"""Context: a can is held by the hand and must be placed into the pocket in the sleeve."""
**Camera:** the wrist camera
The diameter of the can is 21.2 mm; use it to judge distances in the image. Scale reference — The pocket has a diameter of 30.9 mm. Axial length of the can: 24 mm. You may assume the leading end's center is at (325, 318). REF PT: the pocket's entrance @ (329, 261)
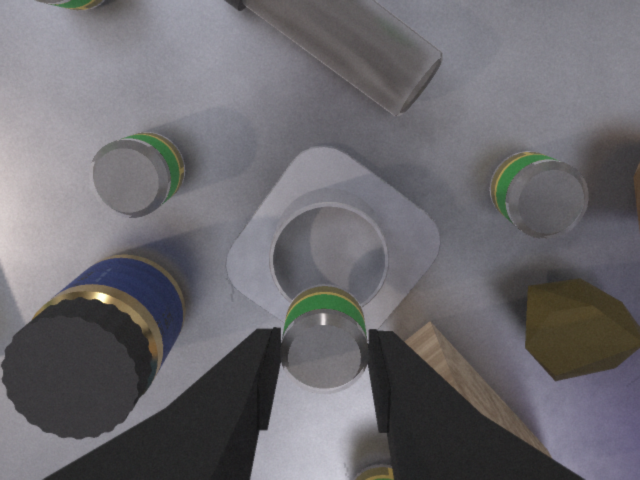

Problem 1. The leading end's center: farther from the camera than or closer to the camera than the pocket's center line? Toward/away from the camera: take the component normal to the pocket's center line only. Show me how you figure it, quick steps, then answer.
Leading end at (325, 318), pocket at (329, 261)
Gap along the axis ≈ 5.3 mm
Pushed straight in, it lands at (325, 310)
Its miss has a component of 49.5 px farther from the camera
Scale that way ≈ 3.38 px/mm
Offset = 49.5 / 3.38 = 14.6 mm
=> Farther
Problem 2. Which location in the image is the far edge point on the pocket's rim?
(328, 313)
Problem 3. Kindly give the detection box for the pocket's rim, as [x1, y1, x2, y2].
[273, 206, 385, 313]
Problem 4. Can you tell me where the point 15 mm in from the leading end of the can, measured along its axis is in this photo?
(324, 341)
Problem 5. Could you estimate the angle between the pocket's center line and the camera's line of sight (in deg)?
18
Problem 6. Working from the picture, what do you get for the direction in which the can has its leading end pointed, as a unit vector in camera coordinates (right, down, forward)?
[0.01, -0.27, 0.96]
